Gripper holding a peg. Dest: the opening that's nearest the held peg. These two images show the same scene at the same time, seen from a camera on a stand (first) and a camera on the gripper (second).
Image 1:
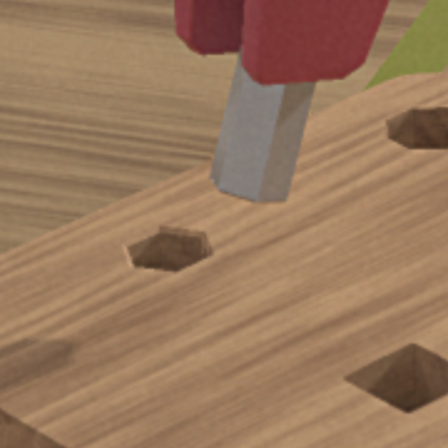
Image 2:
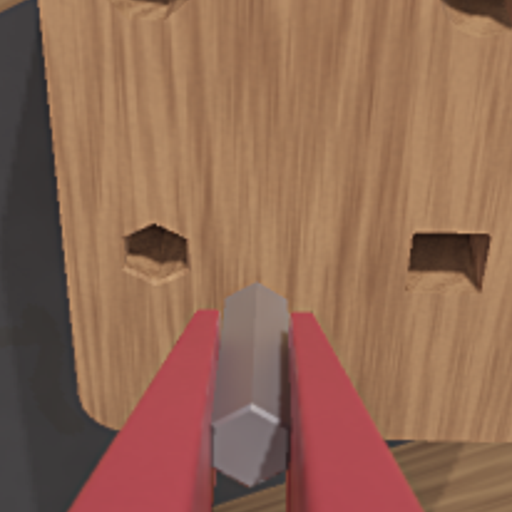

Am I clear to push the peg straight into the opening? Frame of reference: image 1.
No. Tilt the peg's back end 16.1° left and 13.9° towards the camera, pivoting on its tip. Shift the peg 8 mm left and 9 mm away from the camera. Then guide it straight in.
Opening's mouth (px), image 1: (167, 248)
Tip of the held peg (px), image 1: (247, 192)
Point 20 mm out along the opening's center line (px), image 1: (156, 54)
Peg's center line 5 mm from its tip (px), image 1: (260, 139)
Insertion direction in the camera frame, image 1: [0.05, 0.83, 0.56]
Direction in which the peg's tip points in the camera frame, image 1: [-0.23, 0.91, 0.33]
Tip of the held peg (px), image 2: (255, 314)
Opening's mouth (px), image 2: (155, 255)
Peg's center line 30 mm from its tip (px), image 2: (250, 433)
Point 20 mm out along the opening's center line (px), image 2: (138, 376)
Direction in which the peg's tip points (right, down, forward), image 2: [0.00, -0.32, 0.95]
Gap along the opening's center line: 10 mm
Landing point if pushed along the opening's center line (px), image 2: (257, 256)
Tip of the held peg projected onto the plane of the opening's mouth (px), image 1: (252, 291)
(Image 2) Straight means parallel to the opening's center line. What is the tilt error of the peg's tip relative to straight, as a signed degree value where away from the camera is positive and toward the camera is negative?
+21.1°
